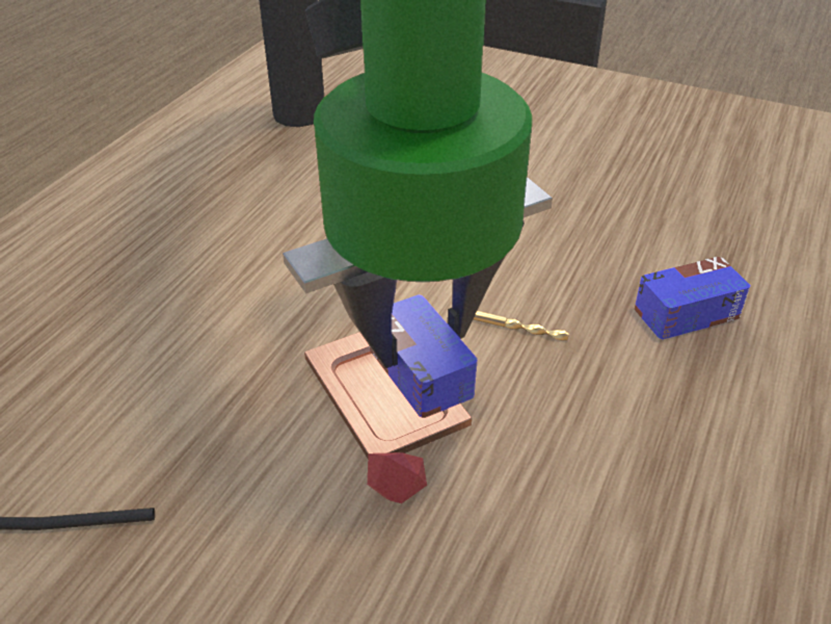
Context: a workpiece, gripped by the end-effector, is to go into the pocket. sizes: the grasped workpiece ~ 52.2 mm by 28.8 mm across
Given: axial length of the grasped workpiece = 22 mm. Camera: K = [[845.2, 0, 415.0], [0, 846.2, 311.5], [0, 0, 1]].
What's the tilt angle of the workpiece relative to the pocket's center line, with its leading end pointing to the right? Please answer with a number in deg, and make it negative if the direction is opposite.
-1

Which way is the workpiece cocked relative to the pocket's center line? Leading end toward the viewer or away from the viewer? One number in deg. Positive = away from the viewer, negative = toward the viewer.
0

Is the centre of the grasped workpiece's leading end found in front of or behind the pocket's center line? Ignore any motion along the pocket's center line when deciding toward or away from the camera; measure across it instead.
in front

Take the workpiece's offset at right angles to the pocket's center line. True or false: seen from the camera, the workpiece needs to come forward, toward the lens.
False

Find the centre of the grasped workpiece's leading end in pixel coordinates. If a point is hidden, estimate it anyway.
(420, 371)

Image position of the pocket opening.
(388, 387)

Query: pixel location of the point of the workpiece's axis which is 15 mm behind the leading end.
(421, 348)

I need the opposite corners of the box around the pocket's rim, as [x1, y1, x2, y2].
[330, 340, 448, 441]

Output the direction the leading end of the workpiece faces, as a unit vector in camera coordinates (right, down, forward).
[-0.02, 0.76, 0.65]

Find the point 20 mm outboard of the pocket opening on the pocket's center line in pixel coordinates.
(387, 358)

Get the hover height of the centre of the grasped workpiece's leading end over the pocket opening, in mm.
25

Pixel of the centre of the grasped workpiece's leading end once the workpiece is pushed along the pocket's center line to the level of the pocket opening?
(420, 408)
